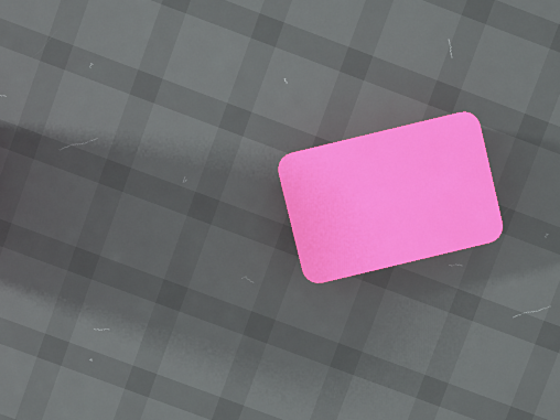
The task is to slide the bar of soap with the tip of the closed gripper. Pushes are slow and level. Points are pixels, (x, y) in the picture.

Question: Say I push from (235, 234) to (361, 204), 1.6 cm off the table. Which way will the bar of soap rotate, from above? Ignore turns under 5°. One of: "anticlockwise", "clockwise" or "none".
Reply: none
